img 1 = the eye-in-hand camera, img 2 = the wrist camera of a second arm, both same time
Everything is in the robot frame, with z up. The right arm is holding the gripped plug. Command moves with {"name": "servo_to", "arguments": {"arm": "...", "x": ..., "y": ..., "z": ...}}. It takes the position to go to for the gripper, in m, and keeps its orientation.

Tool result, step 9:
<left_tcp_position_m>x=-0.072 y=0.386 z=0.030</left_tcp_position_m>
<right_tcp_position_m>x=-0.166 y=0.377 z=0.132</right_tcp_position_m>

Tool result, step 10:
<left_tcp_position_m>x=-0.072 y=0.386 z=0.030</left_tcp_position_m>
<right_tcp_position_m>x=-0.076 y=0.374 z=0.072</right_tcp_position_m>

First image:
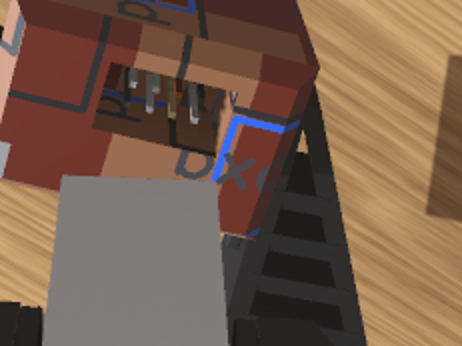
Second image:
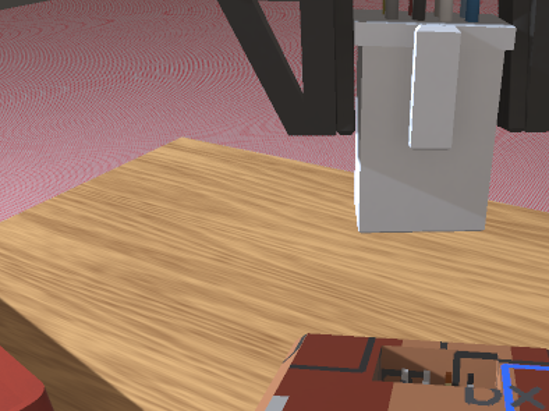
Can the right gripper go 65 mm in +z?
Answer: {"name": "servo_to", "arguments": {"arm": "right", "x": -0.076, "y": 0.374, "z": 0.137}}
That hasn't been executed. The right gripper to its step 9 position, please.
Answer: {"name": "servo_to", "arguments": {"arm": "right", "x": -0.166, "y": 0.377, "z": 0.132}}
